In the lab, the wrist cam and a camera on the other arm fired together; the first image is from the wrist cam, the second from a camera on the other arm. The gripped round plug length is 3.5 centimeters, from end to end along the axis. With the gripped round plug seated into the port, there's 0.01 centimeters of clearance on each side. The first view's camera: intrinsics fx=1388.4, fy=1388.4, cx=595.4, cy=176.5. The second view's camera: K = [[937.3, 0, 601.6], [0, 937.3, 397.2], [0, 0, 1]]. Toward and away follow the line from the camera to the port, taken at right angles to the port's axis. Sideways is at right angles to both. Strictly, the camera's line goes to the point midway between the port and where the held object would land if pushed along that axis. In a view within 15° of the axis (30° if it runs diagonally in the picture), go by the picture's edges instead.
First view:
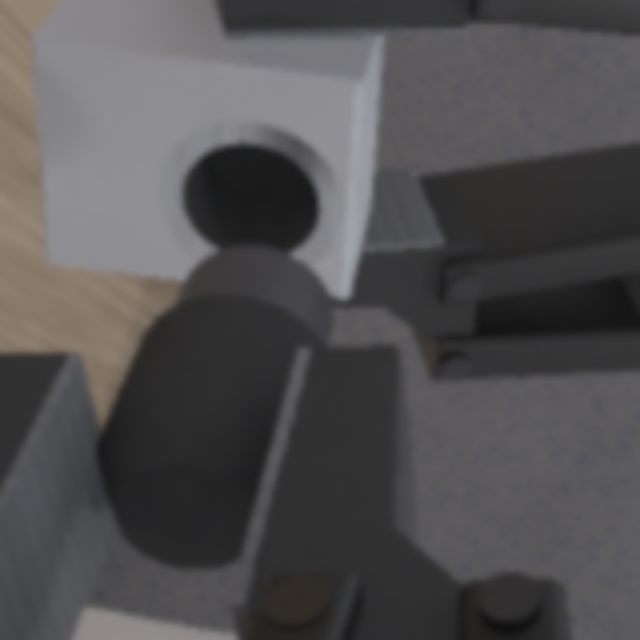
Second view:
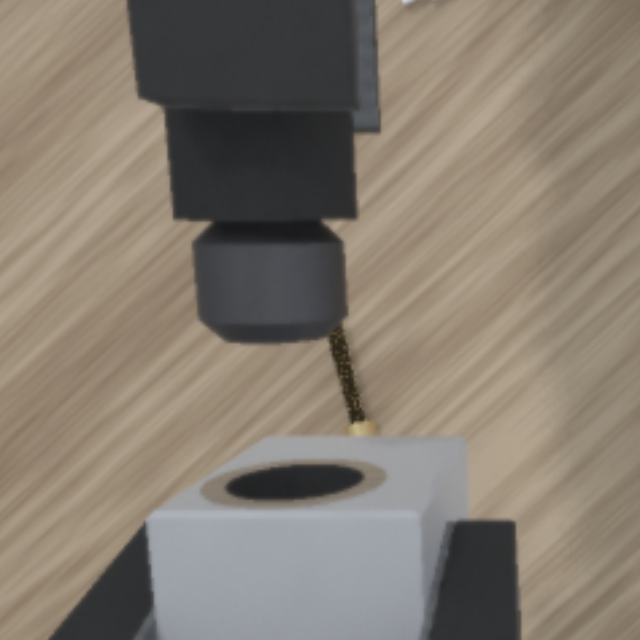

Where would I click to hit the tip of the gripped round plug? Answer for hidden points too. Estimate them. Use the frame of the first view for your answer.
x=262, y=295
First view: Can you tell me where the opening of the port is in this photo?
x=251, y=202
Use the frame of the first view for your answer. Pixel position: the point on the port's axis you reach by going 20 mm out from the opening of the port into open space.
x=216, y=296
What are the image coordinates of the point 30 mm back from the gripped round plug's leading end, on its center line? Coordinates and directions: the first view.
x=201, y=480
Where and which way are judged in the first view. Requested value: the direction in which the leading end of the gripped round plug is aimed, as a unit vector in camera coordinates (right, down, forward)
[-0.01, -0.51, 0.86]
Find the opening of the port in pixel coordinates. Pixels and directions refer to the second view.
x=296, y=481
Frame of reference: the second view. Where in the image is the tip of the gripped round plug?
x=276, y=337
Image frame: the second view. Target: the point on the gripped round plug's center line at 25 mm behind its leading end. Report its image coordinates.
x=262, y=124
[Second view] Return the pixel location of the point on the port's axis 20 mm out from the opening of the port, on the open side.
x=286, y=329
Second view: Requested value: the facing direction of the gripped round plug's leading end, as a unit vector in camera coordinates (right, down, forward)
[0.00, 0.98, 0.19]
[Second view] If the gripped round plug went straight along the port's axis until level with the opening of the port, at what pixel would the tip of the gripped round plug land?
x=286, y=492
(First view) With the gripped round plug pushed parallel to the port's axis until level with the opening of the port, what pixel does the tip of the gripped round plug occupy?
x=292, y=204
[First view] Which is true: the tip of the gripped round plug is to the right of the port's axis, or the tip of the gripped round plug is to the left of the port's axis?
right
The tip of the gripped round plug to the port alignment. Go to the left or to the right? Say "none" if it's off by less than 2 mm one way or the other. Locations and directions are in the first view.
left
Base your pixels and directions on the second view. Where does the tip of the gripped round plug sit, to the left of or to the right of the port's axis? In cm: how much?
left, 0.12 cm
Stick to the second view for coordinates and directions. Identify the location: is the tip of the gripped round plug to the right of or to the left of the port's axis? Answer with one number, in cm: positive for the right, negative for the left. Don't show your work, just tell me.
-0.12
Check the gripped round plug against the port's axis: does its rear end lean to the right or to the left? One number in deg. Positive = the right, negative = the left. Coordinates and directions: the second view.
0.0
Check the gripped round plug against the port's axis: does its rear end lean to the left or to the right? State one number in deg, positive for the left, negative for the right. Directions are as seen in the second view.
0.0
